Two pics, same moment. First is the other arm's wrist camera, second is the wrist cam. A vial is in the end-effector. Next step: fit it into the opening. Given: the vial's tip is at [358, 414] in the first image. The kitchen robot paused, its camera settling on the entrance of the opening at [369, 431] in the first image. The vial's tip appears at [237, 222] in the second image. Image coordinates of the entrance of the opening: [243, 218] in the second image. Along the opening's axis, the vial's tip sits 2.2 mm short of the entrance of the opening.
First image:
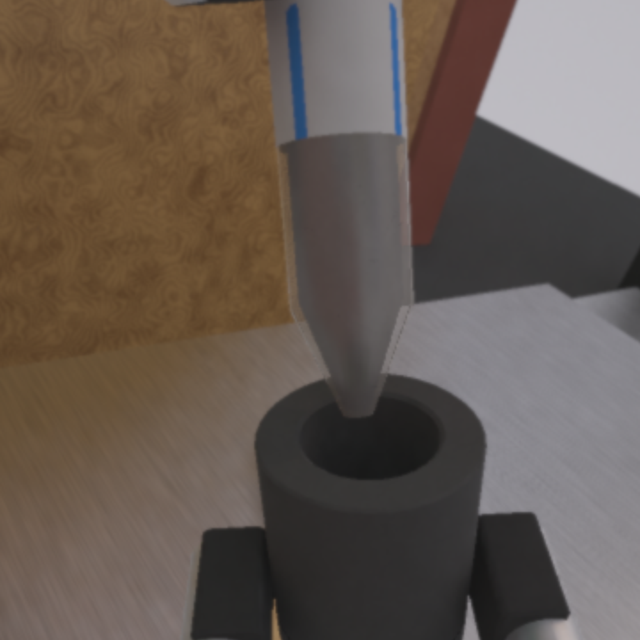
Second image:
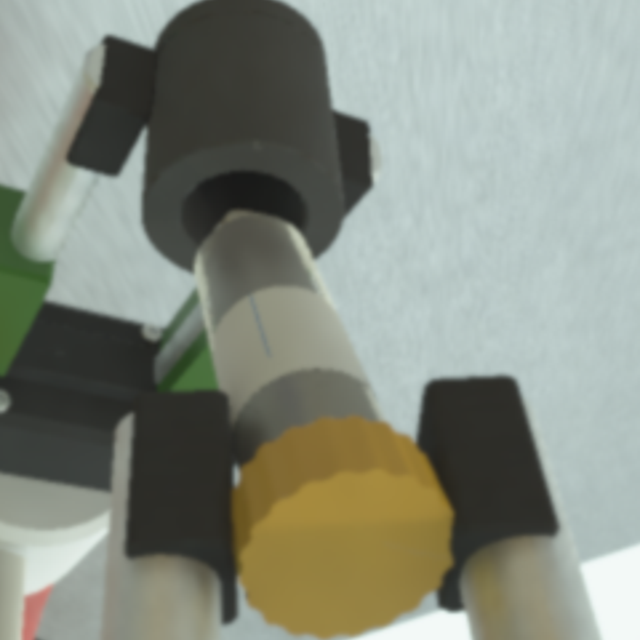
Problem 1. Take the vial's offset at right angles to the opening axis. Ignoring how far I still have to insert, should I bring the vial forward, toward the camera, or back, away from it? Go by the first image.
I should bring it forward.

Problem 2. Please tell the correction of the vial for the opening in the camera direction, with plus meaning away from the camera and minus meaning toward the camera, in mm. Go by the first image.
-0.9 mm

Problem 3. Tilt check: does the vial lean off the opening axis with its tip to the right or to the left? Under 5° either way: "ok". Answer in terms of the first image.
ok

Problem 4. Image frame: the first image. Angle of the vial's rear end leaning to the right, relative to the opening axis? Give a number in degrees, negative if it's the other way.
-3

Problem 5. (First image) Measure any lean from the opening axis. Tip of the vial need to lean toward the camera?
No

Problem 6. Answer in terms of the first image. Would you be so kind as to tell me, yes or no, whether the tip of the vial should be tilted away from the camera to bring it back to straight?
Yes
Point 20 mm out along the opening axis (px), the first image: [368, 291]
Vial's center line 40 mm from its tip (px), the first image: [337, 86]
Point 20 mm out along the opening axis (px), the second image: [246, 324]
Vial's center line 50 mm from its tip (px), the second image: [307, 432]
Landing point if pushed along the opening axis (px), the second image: [237, 211]
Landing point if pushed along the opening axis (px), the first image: [358, 427]
